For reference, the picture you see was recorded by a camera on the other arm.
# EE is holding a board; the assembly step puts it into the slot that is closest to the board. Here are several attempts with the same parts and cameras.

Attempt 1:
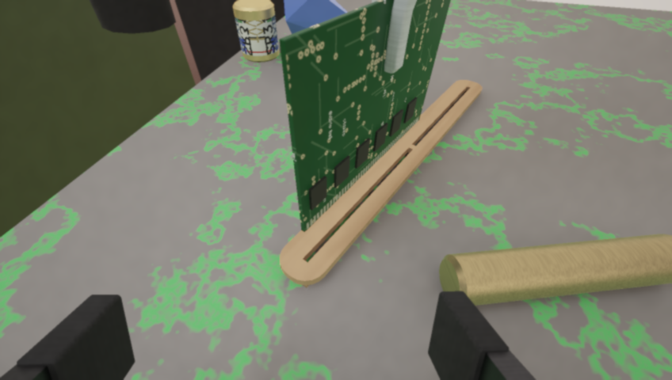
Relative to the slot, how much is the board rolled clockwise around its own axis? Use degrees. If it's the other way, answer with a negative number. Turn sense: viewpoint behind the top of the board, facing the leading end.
0
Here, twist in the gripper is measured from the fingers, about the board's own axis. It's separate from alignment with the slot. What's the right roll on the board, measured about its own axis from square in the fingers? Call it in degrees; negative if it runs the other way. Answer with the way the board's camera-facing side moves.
0
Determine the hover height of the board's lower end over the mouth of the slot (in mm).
20.0 mm

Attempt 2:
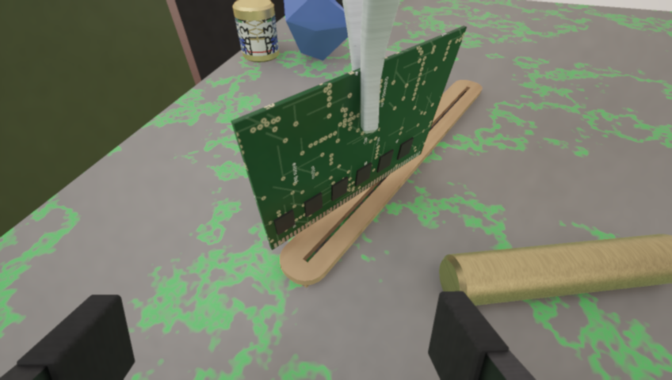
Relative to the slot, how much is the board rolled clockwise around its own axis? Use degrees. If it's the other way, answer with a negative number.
14
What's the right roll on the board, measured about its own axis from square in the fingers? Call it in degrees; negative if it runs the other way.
27
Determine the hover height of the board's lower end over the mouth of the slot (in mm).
4.3 mm

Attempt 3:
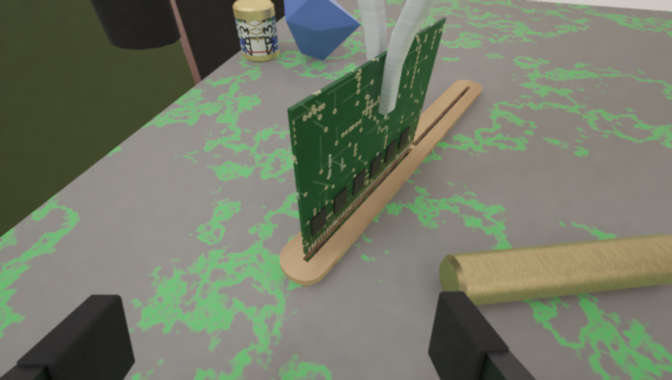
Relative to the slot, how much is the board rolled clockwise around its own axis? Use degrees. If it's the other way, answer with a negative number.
0
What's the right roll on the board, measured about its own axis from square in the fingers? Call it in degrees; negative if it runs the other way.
0
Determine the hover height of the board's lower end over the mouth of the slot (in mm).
4.2 mm
